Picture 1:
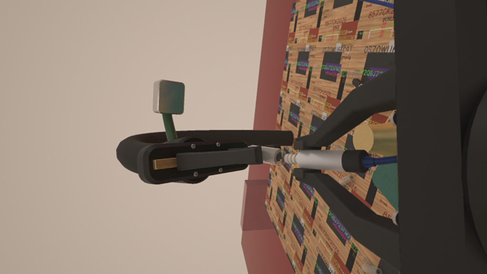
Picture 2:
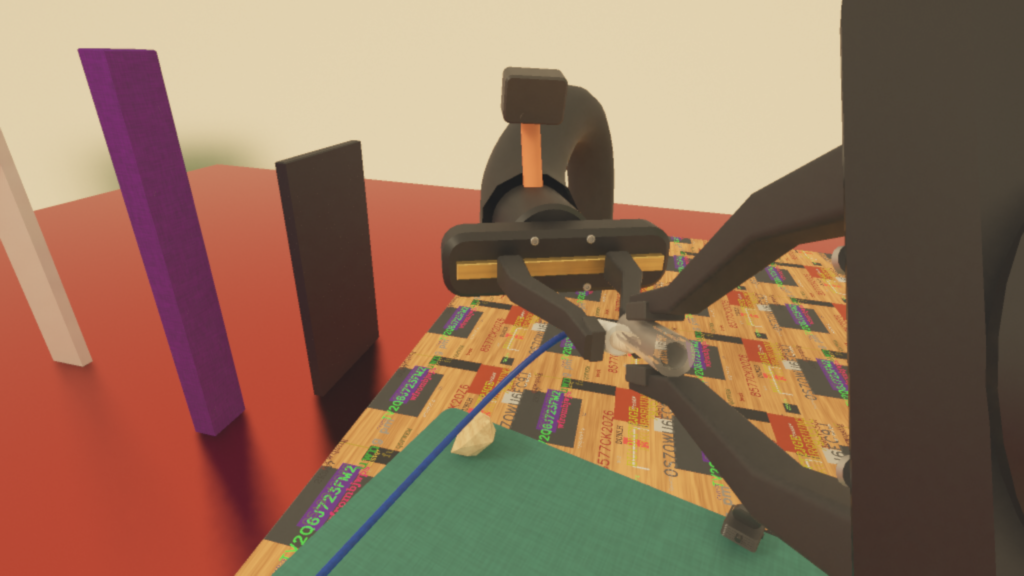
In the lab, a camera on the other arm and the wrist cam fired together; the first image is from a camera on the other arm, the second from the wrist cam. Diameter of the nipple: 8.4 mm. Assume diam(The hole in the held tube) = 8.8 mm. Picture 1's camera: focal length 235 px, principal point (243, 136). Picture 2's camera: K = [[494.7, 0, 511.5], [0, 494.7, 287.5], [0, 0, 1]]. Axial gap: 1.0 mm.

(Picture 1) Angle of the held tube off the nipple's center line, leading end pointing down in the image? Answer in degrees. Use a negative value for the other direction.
5.3

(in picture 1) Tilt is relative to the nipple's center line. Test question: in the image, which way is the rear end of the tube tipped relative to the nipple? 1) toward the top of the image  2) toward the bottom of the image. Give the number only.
1

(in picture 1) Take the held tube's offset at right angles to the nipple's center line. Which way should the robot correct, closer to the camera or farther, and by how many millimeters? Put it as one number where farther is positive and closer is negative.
+6.4 mm

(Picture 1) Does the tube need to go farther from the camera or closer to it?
Farther from the camera, by 6.4 mm.

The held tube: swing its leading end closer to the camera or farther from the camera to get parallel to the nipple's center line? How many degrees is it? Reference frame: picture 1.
6.3 deg farther

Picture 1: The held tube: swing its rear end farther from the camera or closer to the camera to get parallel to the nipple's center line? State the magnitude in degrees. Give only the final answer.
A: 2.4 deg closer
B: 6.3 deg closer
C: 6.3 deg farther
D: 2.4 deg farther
B
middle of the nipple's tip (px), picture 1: (287, 158)
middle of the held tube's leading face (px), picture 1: (280, 157)
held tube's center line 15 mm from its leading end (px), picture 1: (269, 155)
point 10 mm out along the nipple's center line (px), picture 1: (278, 157)
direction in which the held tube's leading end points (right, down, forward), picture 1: [0.50, 0.04, -0.86]
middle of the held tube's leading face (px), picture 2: (632, 328)
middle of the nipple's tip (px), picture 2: (633, 344)
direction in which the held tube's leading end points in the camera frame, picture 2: [-0.08, -0.13, 0.99]
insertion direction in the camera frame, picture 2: [-0.16, -0.01, 0.99]
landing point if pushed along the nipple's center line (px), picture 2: (631, 328)
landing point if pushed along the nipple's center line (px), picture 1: (281, 157)

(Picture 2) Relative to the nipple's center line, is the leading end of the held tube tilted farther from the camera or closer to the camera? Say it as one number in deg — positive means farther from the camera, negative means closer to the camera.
2.9

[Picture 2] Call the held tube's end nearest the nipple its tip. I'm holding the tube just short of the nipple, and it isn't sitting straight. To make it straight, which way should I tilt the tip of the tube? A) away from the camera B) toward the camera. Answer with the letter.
B
